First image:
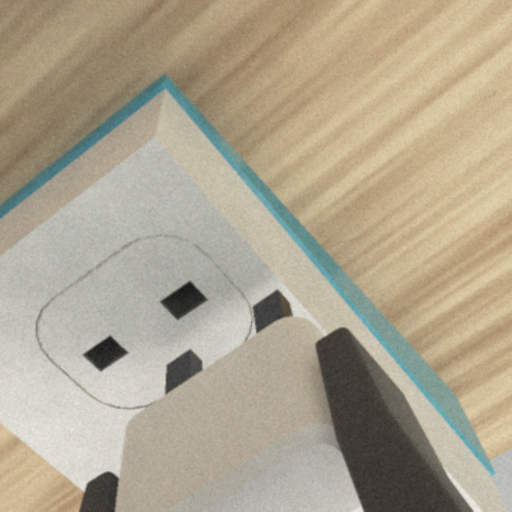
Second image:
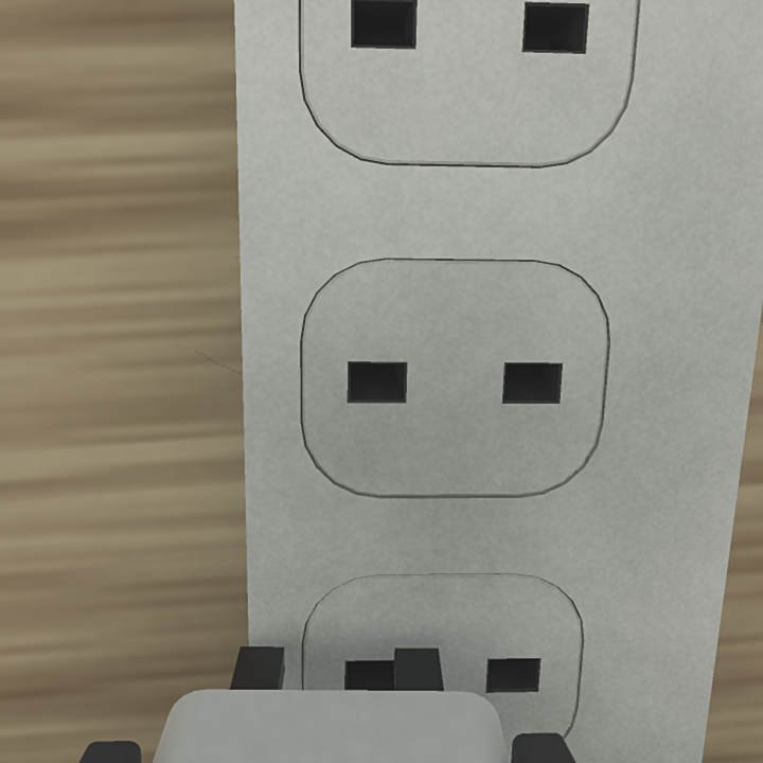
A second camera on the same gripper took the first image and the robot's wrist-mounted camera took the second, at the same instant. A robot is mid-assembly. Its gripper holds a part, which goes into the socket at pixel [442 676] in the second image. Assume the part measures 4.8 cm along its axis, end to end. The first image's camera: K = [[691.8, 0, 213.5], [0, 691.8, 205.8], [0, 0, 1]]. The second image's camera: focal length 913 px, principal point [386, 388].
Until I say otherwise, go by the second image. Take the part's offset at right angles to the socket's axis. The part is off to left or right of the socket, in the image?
Left

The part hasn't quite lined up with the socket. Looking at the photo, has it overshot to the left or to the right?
It has overshot to the left.

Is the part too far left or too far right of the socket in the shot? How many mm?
Left, 15.0 mm

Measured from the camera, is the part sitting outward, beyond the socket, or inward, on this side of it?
Inward

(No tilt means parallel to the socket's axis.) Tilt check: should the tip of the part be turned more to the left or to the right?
left
